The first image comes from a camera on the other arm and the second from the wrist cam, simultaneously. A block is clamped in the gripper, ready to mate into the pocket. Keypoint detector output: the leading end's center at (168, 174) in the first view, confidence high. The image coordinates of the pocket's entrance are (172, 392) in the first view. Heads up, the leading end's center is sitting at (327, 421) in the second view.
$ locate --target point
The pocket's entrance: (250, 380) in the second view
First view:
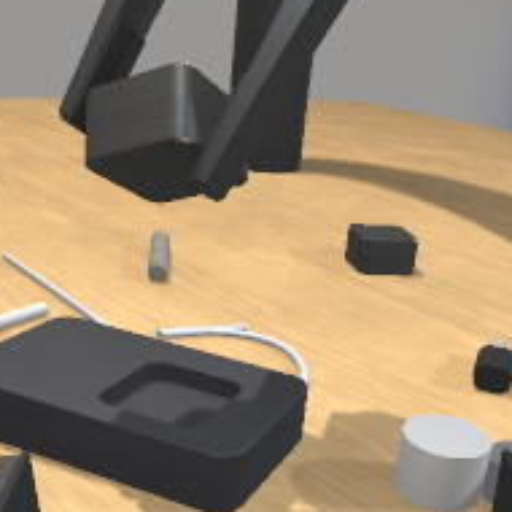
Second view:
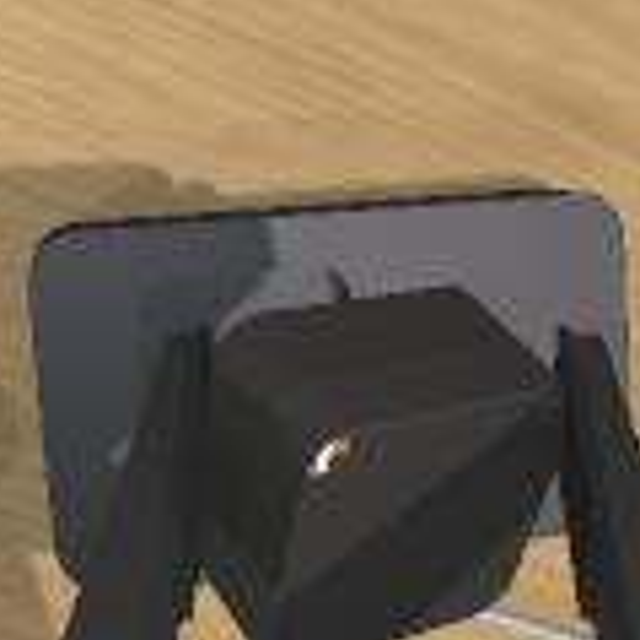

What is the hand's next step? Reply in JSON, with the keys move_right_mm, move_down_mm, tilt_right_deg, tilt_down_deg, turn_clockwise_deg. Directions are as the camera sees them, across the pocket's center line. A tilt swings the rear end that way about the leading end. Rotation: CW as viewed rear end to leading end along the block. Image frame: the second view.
{"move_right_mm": 1.1, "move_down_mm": 8.1, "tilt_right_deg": -20, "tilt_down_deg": -27, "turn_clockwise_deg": -5}
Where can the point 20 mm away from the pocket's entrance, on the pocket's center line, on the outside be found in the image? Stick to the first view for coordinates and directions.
(174, 335)
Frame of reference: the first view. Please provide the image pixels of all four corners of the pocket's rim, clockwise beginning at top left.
(90, 399), (153, 359), (248, 385), (194, 431)
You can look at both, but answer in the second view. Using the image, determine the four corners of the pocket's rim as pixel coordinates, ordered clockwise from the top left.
(134, 281), (349, 263), (362, 474), (152, 496)
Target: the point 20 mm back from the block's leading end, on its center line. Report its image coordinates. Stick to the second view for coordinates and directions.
(419, 531)
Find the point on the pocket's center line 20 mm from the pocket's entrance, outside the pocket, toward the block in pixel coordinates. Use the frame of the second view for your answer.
(269, 403)
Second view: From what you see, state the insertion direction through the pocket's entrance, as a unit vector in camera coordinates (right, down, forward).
[-0.26, -0.05, 0.96]
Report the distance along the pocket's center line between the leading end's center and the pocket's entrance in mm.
71.8 mm
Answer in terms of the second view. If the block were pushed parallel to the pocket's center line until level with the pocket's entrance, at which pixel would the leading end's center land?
(243, 334)
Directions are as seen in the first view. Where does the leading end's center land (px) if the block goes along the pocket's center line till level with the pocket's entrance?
(160, 402)
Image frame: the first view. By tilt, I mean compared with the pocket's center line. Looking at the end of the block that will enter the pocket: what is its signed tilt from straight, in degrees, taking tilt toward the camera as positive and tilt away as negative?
34°
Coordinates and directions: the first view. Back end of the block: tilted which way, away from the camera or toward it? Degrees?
Away from the camera, 34°
